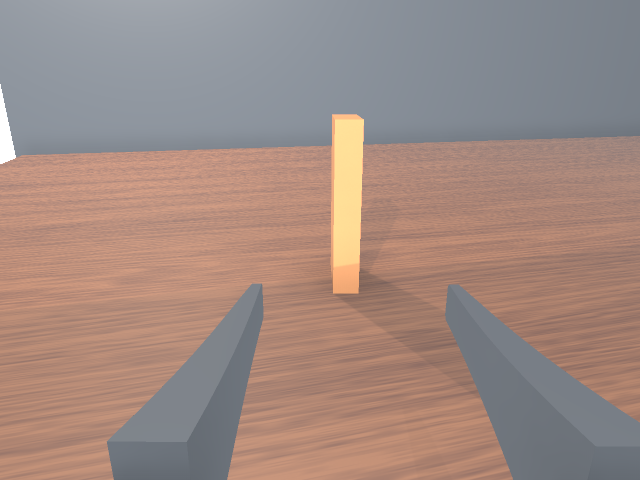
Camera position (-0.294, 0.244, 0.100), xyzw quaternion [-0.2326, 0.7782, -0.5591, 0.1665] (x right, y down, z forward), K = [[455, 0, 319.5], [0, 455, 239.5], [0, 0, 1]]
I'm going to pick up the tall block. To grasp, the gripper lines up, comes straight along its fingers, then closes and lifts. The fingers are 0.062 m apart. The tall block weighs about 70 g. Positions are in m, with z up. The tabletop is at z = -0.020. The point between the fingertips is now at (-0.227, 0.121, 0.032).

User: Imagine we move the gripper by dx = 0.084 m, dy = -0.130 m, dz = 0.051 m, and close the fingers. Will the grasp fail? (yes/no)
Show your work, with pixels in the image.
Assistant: Open fingertips: (290, 116) and (389, 116)
Their height above the table: 0.102 m
Way in: clear.
The fingers overlap it by 0.040 m from their tips.
Width at the pads: 0.016 m
Once gripped, the pads press on it head-on.
Weight: about 70 g
Center of mass: (345, 201)
The pads can hold that.
Answer: no
